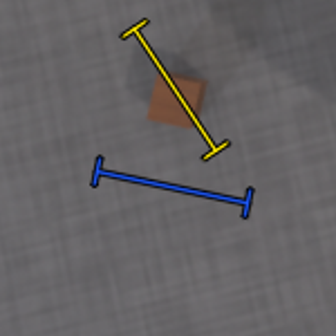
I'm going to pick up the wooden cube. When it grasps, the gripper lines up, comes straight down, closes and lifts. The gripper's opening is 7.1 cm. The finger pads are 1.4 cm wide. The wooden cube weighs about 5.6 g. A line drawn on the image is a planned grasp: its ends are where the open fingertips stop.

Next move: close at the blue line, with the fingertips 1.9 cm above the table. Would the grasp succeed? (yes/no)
no
